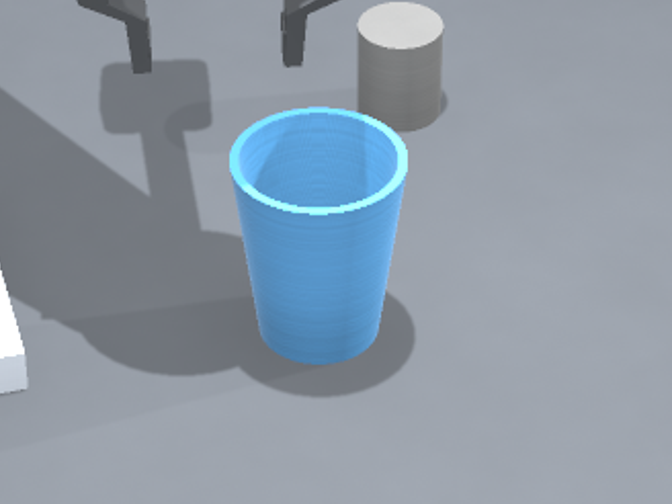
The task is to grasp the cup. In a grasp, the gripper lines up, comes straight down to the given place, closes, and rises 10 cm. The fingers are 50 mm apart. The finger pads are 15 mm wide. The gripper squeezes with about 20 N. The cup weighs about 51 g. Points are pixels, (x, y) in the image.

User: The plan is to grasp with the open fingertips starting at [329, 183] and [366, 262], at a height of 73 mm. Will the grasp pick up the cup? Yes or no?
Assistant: Yes
